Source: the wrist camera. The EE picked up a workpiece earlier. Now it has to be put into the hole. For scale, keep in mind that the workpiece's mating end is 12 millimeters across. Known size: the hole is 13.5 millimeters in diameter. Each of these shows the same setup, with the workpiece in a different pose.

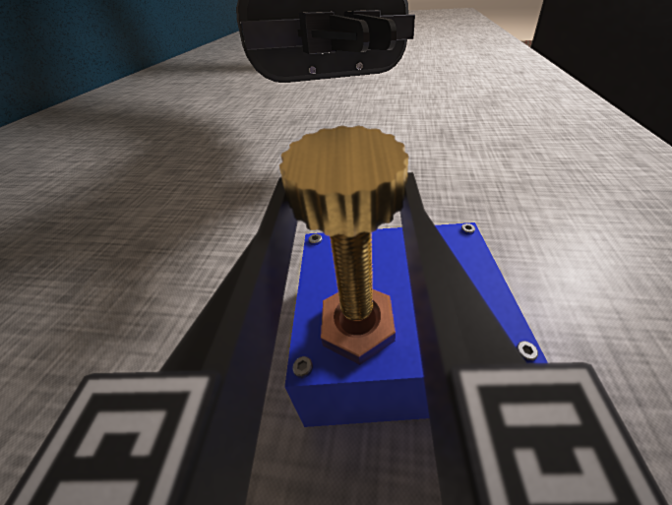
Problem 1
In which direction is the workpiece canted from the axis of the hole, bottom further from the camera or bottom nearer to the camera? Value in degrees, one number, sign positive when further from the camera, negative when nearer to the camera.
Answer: +3
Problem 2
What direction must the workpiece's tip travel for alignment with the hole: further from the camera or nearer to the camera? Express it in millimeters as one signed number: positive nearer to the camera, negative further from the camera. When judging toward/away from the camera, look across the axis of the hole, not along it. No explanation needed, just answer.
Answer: +2.1
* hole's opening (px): (357, 315)

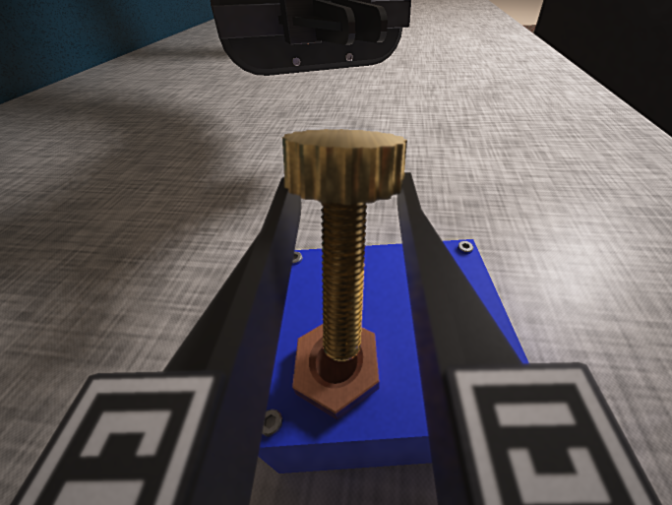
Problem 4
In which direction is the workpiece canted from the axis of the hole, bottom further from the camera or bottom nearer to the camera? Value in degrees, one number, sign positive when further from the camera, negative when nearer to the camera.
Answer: -18
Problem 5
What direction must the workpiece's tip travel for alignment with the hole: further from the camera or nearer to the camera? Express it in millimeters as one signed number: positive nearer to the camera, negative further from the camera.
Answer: +1.3
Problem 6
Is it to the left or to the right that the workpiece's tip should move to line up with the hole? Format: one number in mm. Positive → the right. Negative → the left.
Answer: -2.5
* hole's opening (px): (336, 358)
